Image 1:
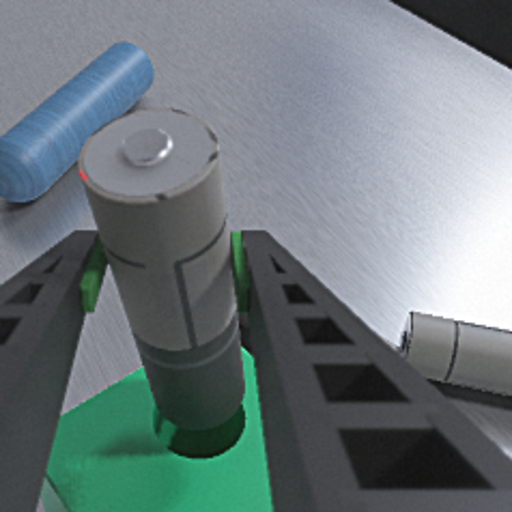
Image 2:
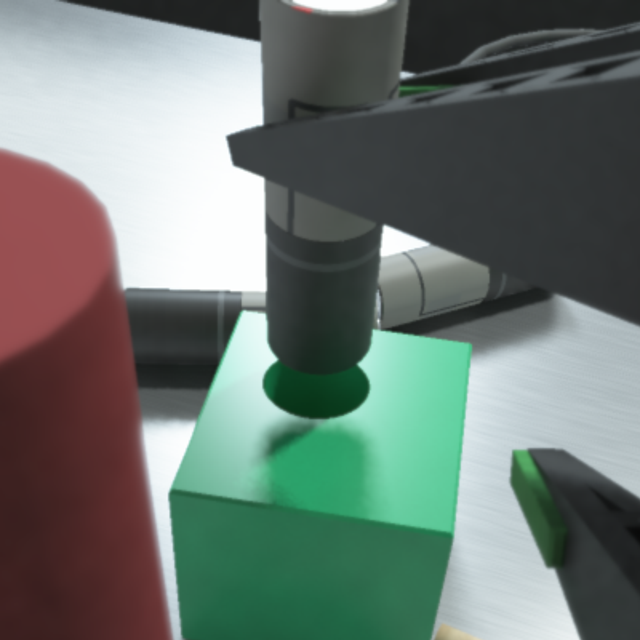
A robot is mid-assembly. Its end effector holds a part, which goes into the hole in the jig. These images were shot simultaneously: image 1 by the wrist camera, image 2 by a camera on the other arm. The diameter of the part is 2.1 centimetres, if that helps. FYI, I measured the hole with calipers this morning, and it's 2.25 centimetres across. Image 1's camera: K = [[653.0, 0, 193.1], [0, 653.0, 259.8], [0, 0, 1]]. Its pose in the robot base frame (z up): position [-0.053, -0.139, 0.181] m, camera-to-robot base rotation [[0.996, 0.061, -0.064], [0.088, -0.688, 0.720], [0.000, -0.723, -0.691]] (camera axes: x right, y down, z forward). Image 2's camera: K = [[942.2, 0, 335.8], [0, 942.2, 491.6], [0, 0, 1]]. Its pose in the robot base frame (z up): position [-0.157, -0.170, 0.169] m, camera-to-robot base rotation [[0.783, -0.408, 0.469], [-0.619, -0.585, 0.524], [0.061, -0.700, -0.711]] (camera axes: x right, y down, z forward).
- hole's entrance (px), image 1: (198, 416)
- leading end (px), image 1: (199, 388)
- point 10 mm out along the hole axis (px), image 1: (199, 392)
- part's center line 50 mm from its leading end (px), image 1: (167, 241)
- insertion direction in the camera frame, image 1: [0.00, 0.72, 0.69]
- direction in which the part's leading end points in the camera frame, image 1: [0.11, 0.64, 0.76]
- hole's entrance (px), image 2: (316, 383)
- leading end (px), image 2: (319, 337)
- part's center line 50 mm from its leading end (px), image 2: (329, 107)
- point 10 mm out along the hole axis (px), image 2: (318, 344)
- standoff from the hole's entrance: 1.18 cm
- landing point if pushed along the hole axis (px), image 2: (316, 383)
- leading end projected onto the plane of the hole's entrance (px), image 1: (198, 417)
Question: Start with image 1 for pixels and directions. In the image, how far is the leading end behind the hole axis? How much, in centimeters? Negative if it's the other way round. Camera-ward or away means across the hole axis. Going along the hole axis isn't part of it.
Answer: -0.01
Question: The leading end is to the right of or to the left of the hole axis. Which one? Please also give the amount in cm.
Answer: 0.00 cm
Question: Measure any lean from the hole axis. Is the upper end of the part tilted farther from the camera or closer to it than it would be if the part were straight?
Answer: closer
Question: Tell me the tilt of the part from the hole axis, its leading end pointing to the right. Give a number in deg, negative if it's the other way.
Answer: 6
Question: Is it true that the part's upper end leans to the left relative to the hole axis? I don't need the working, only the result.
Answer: yes
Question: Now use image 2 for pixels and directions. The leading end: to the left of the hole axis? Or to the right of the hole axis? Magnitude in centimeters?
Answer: 0.00 cm
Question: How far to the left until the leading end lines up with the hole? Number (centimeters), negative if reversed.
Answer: 0.00
